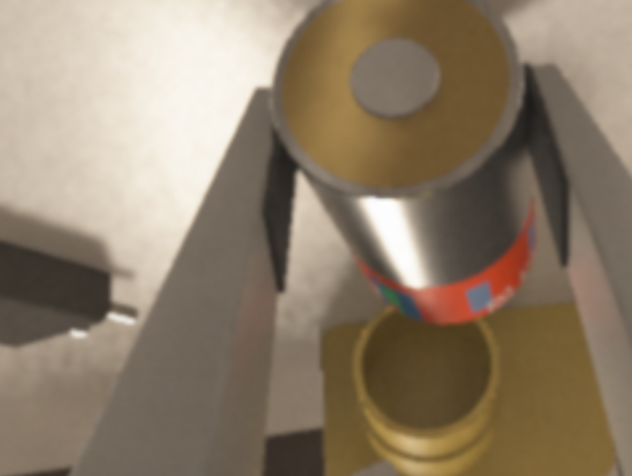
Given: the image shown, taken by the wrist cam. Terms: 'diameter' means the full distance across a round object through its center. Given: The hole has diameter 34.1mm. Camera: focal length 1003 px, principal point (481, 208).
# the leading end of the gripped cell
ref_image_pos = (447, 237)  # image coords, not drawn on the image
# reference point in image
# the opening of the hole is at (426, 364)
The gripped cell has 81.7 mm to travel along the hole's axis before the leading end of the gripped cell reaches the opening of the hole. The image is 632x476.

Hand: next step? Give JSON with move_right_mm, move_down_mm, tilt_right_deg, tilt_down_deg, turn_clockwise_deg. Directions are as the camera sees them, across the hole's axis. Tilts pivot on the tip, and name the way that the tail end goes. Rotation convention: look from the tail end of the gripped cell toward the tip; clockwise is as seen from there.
{"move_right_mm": -5.8, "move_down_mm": 5.1, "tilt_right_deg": 6, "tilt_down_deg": -1, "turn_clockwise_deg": 0}
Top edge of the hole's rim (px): (427, 301)
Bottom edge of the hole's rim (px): (425, 430)
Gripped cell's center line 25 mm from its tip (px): (430, 186)
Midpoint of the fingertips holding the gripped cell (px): (409, 107)
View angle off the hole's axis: 13°
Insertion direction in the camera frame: [-0.03, 0.37, 0.93]
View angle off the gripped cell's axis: 20°
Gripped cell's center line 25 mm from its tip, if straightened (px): (447, 184)
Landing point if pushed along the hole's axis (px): (449, 345)
